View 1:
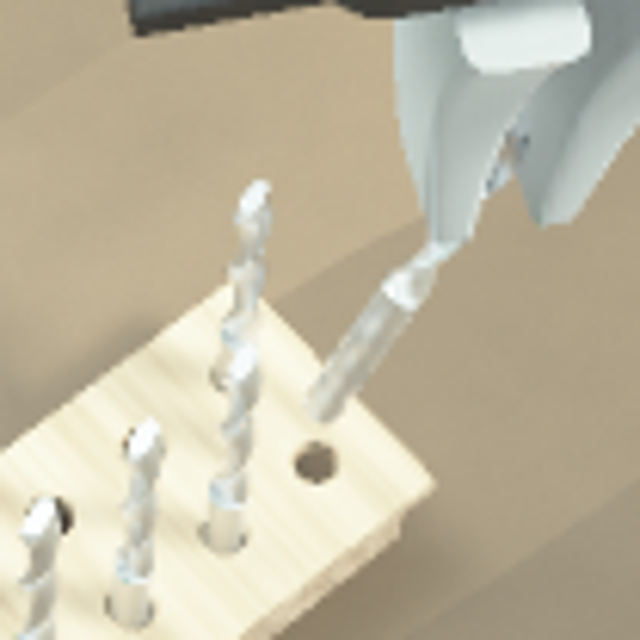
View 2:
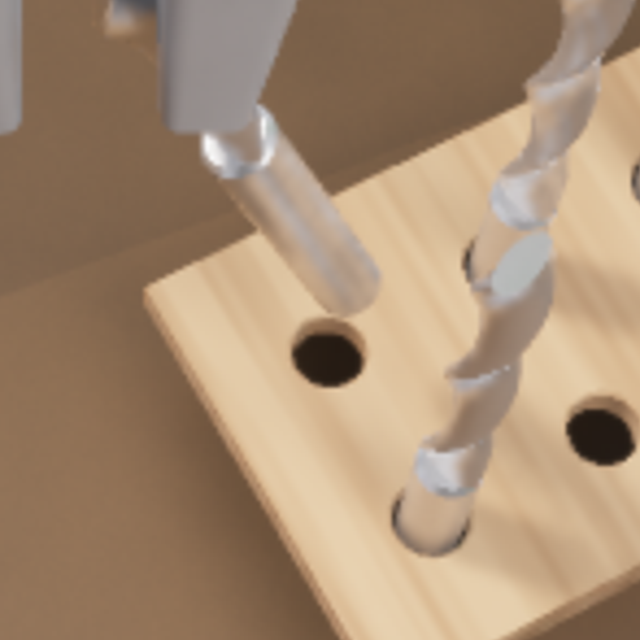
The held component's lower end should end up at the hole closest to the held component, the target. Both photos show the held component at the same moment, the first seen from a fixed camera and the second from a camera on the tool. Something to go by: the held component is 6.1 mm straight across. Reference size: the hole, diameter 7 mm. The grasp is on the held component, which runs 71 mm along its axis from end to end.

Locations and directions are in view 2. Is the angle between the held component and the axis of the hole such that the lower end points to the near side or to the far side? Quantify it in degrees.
8° to the far side
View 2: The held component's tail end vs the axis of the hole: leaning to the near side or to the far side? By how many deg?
8° to the near side
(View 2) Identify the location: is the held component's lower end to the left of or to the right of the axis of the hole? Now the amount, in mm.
0.5 mm right
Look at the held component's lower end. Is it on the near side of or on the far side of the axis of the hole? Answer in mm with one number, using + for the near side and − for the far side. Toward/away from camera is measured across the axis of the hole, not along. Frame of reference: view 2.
0.5
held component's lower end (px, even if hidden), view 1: (319, 410)
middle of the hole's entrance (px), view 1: (315, 461)
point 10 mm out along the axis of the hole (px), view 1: (320, 430)
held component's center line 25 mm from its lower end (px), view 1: (387, 314)
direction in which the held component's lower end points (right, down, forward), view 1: [-0.33, 0.68, 0.66]
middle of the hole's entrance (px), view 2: (330, 351)
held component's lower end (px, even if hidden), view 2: (349, 286)
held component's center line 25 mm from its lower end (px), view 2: (262, 172)
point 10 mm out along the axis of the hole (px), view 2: (339, 305)
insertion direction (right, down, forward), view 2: [-0.05, 0.29, 0.96]
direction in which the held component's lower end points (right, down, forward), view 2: [0.30, 0.22, 0.93]
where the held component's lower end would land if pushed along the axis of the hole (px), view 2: (334, 357)
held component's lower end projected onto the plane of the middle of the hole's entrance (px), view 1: (312, 458)
